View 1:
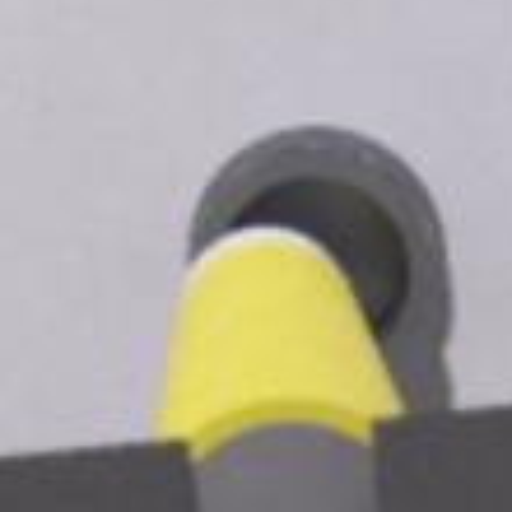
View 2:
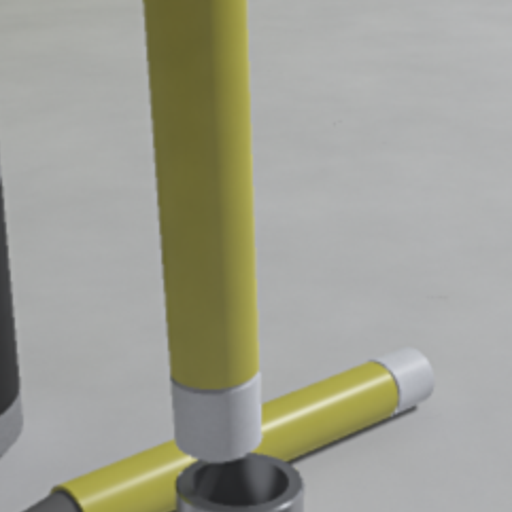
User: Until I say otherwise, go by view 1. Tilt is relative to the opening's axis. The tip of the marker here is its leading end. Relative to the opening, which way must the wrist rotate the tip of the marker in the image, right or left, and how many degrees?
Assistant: Right, 2 degrees
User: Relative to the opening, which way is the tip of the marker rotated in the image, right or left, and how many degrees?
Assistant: Left, 2 degrees
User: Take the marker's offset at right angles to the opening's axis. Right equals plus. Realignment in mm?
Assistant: 4.2 mm
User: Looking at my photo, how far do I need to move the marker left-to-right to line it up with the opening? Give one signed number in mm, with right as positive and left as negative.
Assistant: +4.2 mm
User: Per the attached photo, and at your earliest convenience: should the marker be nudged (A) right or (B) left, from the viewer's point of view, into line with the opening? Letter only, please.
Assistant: A
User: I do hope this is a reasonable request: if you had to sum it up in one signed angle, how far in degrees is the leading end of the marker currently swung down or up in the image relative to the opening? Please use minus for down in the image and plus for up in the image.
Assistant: +2°
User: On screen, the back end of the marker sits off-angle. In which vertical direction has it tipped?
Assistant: Down
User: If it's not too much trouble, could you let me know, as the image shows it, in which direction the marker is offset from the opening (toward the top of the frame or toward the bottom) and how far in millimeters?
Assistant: Toward the bottom of the frame, 3.3 mm
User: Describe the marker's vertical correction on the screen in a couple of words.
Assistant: Move it up
